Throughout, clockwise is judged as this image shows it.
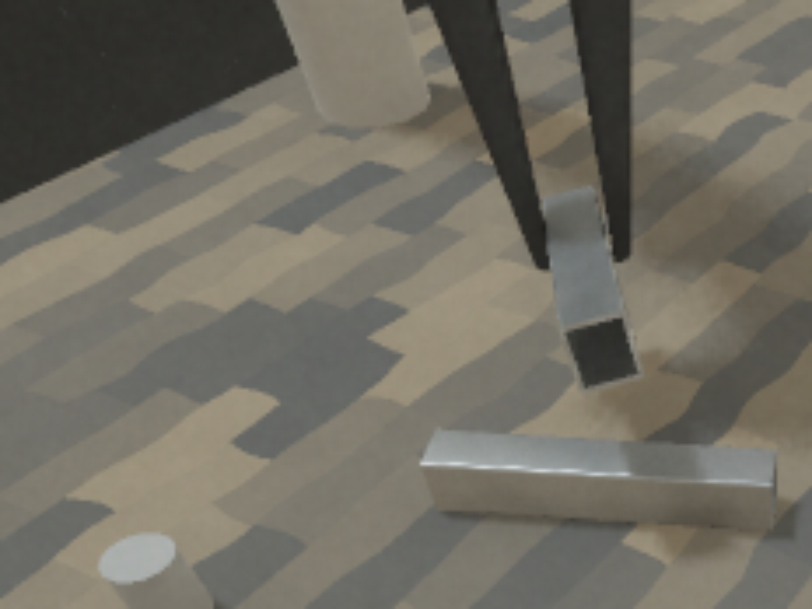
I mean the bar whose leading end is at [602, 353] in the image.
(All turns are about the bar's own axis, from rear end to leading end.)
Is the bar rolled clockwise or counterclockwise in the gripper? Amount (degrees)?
7° counterclockwise
